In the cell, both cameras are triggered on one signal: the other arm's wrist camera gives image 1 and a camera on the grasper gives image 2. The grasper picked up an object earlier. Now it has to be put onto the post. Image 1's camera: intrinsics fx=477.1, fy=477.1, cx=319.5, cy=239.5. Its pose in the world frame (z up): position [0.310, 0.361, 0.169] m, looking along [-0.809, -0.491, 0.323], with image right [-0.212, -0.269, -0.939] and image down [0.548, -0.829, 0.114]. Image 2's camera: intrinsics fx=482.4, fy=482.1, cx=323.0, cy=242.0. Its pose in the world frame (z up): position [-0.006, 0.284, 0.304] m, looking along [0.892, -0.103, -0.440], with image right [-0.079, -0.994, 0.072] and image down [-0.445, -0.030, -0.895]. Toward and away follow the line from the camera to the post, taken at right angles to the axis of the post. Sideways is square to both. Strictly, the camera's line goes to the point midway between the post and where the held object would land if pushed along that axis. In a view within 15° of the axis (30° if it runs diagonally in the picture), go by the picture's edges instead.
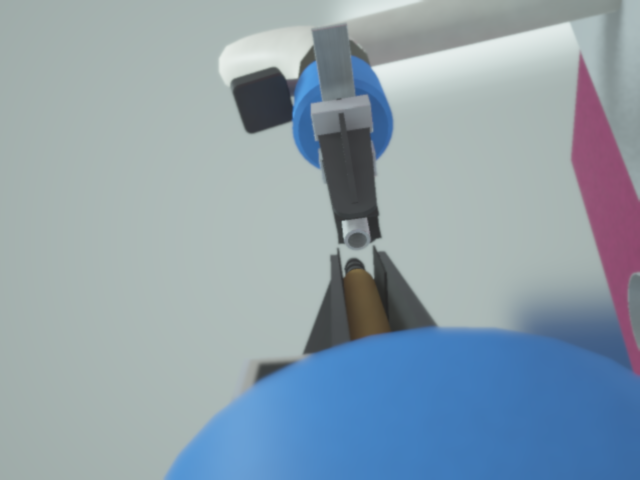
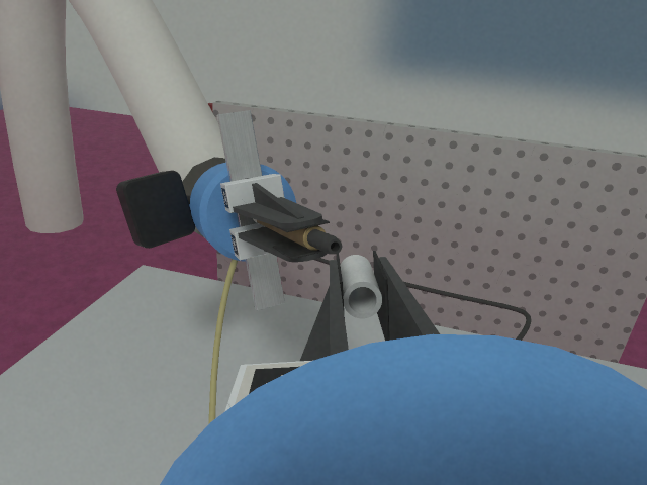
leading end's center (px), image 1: (357,240)
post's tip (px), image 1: (353,264)
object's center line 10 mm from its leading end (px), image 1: (355,227)
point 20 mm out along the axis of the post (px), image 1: (350,251)
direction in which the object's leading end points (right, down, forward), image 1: [0.02, 0.58, -0.81]
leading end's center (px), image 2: (355,270)
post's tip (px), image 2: (335,246)
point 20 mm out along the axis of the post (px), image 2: (356,256)
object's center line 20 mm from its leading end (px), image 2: (359,288)
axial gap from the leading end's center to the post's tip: 25 mm
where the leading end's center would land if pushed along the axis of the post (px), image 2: (328,256)
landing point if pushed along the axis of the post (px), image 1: (362,256)
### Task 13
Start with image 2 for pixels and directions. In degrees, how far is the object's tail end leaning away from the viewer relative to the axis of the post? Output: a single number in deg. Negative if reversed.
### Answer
-18
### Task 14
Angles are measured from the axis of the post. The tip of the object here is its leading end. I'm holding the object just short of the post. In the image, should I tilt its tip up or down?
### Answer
Down
